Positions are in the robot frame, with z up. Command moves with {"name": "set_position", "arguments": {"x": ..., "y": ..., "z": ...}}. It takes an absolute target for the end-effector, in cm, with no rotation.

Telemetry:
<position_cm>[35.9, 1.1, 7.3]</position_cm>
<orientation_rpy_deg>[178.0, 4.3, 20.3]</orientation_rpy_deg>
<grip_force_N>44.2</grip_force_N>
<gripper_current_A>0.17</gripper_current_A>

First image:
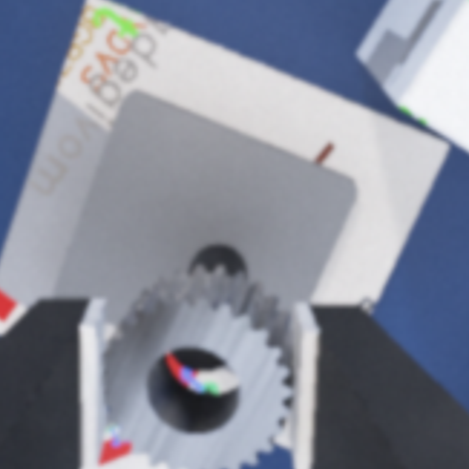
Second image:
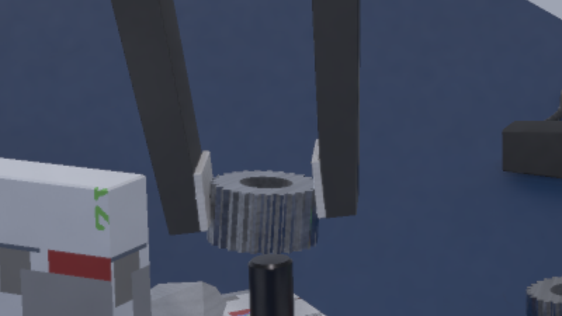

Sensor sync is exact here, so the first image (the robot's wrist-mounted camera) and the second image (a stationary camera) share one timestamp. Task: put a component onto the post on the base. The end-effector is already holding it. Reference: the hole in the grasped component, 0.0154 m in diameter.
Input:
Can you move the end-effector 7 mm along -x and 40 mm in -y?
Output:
{"name": "set_position", "arguments": {"x": 35.2, "y": -2.9, "z": 7.3}}
